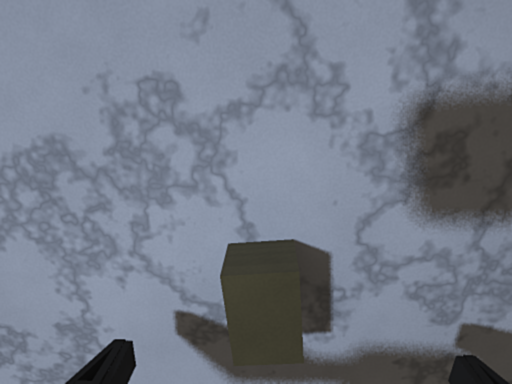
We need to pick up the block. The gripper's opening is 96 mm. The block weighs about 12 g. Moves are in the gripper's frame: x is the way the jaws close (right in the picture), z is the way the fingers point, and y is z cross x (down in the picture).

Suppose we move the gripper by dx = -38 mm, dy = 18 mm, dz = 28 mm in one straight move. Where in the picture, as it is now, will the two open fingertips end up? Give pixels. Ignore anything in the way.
[78, 326] and [307, 336]

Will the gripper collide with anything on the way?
Yes

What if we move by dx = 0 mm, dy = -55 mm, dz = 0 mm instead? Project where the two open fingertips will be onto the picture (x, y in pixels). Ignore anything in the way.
[111, 184] and [504, 197]
